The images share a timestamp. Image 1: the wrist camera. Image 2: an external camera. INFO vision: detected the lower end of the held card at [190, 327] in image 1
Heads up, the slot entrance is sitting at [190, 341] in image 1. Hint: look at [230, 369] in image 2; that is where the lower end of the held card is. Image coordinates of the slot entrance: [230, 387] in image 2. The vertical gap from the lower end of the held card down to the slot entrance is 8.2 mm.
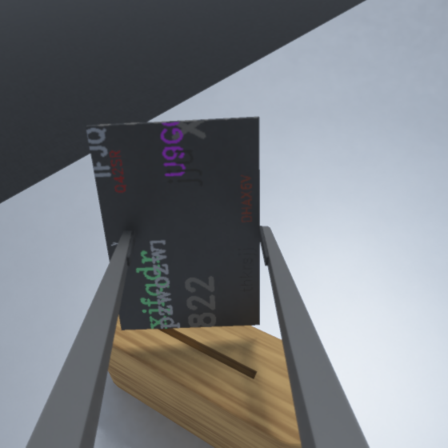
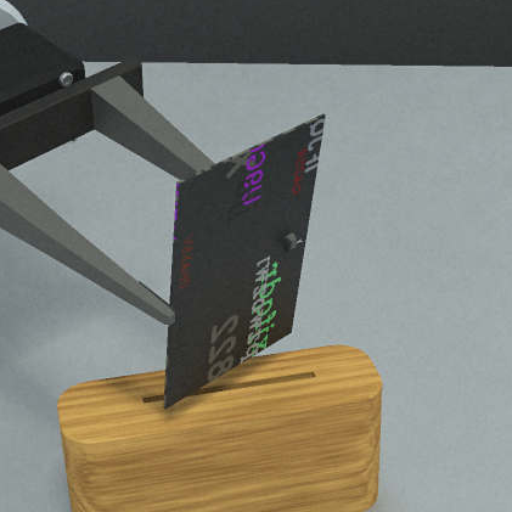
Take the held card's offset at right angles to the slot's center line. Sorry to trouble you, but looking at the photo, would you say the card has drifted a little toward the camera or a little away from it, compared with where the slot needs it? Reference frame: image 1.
away
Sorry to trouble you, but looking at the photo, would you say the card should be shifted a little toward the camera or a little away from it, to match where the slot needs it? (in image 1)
toward
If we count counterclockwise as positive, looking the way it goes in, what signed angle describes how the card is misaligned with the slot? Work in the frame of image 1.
31°
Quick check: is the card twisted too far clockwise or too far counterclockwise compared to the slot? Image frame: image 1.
counterclockwise
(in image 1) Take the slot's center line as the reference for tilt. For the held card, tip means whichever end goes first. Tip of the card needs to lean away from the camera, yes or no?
Yes
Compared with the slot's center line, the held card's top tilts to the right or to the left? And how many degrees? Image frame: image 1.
right, 5°
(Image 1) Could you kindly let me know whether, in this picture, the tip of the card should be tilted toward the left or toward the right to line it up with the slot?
The tip should be tilted toward the right.
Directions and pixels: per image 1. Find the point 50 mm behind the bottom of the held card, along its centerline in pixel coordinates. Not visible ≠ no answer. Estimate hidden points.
[180, 218]
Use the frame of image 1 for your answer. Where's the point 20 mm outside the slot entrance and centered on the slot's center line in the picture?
[184, 313]
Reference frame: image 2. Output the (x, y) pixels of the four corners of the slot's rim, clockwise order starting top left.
[142, 397], [313, 371], [315, 377], [143, 403]
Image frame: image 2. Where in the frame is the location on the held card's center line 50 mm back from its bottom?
[243, 248]
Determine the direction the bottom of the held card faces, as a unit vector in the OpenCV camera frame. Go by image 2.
[-0.11, 0.74, 0.66]
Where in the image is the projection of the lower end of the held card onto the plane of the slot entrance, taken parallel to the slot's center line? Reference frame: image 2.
[231, 390]
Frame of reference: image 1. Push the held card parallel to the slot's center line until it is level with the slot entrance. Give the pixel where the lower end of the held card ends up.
[192, 338]
